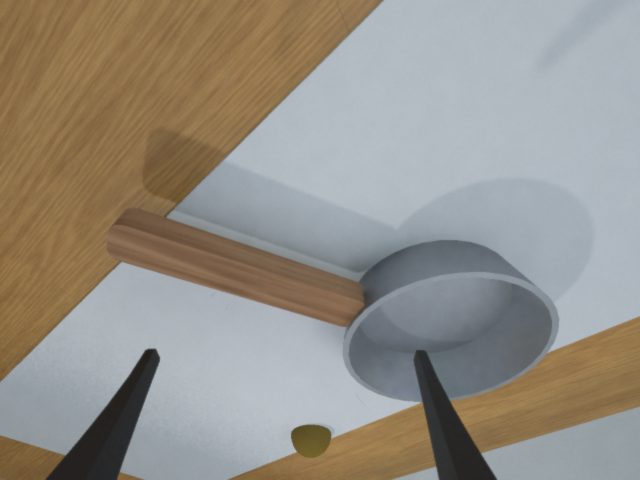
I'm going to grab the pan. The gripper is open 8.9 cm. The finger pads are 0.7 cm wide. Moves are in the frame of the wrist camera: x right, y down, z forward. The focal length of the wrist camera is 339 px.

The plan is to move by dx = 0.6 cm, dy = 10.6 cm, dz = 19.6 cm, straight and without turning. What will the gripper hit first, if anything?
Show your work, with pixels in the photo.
Path of the gripper's tip: [287, 353] to [314, 397]
Height above the table: 7.9 cm to -1.3 cm
After 11.1 cm, a finger hits the pan at [376, 388].
Answer: The pan
